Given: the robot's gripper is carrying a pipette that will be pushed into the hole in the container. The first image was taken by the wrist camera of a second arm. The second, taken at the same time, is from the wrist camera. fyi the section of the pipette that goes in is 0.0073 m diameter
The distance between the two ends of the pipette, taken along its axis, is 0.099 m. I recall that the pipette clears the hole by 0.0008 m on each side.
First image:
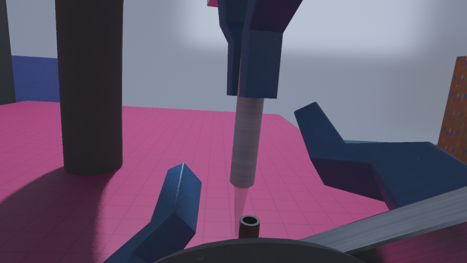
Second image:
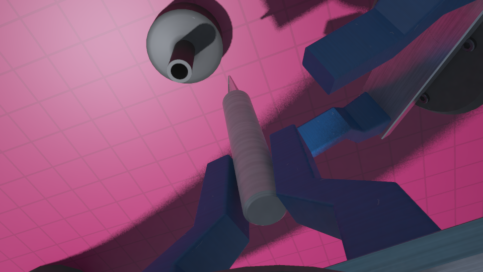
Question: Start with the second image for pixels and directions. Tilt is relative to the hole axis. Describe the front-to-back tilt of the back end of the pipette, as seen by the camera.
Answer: Leaning toward the camera
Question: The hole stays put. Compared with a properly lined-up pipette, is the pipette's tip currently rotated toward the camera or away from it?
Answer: The tip is rotated 3° away from the camera.
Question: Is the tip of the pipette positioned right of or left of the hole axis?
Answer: Right
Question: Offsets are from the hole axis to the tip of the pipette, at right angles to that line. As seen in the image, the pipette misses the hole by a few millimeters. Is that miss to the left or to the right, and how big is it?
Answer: To the right, 25.3 mm
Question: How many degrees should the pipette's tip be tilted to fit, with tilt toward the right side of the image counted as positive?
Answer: 4°
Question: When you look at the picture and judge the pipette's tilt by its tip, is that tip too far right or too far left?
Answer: The tip is too far left.
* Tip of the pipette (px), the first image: (236, 236)
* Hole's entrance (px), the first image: (249, 220)
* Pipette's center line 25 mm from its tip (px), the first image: (240, 194)
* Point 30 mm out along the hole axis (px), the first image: (253, 173)
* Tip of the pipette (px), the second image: (229, 76)
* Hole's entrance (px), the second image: (179, 71)
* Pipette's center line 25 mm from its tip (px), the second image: (234, 96)
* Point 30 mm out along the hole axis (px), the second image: (172, 98)
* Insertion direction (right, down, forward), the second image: [-0.06, -0.54, 0.84]
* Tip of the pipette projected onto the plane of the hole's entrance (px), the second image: (229, 73)
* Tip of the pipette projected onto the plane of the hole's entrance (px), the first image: (235, 242)
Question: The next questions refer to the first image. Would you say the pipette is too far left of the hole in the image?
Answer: Yes
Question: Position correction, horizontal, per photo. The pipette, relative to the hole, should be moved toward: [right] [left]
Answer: Right
